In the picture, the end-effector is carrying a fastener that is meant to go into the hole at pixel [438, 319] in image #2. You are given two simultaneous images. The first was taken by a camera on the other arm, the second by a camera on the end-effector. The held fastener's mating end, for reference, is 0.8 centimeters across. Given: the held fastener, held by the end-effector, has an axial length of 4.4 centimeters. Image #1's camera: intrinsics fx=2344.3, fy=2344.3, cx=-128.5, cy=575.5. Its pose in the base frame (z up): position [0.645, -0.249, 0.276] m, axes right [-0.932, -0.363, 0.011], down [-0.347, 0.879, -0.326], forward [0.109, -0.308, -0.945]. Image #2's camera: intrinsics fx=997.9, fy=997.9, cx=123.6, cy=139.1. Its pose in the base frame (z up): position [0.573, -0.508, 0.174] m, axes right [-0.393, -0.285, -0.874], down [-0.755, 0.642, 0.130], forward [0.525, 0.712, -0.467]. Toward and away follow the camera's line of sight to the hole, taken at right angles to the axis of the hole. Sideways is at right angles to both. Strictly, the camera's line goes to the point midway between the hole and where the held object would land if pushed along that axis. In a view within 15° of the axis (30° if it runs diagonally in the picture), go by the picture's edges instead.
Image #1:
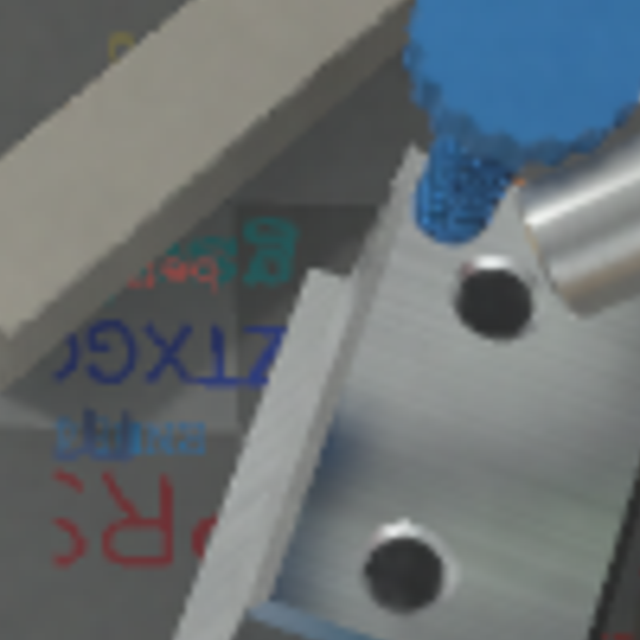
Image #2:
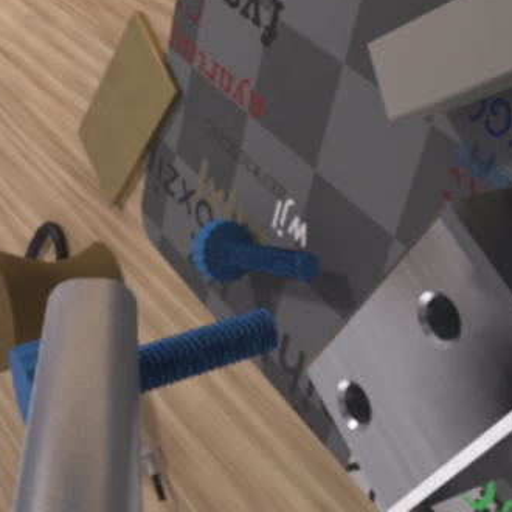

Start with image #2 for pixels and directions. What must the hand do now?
Swing the fastener's rear end 2° up in the image and 11° toward the camera, pivoting on its tip. Move the fastener 6.4 mm down in the image and 11.0 mm toward the camera. Then guide it straight in.
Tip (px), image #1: (451,207)
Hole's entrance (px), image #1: (498,298)
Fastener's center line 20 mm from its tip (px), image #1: (486,135)
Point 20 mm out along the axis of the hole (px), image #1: (551,210)
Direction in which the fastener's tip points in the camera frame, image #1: [0.09, 0.16, 0.98]
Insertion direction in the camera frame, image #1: [-0.01, 0.33, 0.95]
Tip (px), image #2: (268,328)
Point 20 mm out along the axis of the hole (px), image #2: (351,345)
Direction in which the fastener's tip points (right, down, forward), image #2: [0.93, -0.22, 0.31]
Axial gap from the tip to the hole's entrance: 27.7 mm
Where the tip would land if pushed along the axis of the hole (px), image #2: (387,296)
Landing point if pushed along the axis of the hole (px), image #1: (388,329)
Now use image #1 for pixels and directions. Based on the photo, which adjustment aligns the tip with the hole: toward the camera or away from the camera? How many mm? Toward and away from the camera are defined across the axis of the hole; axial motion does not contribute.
9.5 mm away
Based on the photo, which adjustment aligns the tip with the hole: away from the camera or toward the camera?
Away
